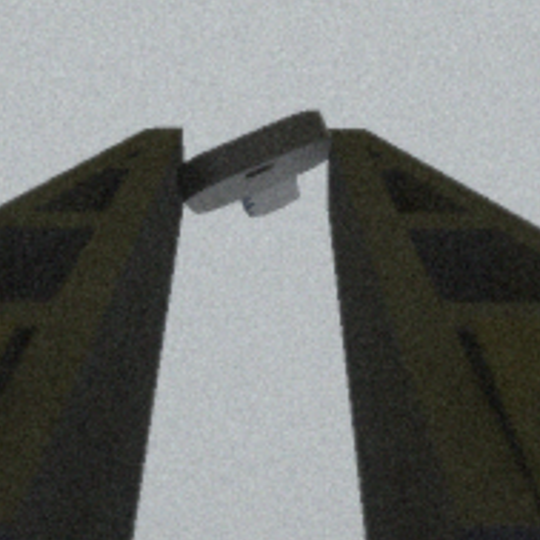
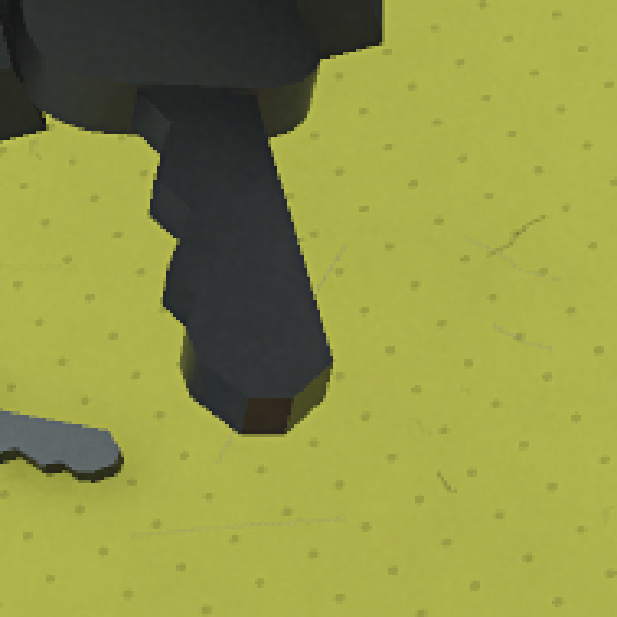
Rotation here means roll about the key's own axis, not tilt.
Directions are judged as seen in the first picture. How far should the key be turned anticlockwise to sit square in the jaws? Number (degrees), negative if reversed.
-22.9
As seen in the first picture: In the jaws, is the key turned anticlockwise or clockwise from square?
anticlockwise
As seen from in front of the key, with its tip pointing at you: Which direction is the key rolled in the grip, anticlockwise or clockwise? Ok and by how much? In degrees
22.9° clockwise
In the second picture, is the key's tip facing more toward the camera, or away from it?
toward
